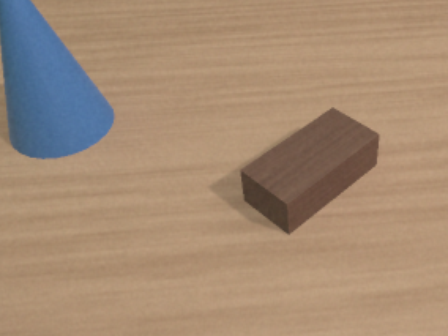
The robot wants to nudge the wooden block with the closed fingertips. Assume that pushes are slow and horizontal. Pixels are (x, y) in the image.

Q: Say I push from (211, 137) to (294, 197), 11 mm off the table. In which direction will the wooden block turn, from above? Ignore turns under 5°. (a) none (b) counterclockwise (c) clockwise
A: b
